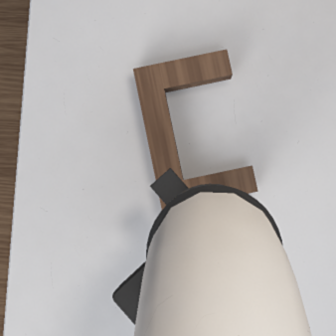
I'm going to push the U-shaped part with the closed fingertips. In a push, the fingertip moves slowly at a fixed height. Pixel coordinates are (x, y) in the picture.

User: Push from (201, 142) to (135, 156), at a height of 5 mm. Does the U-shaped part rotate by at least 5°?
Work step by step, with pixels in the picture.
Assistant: In the picture, it goes mostly left.
The center of mass is at (184, 132).
The push's line passes below the center of mass.
Pushing left, below the center of mass, turns it clockwise.
Answer: Yes.
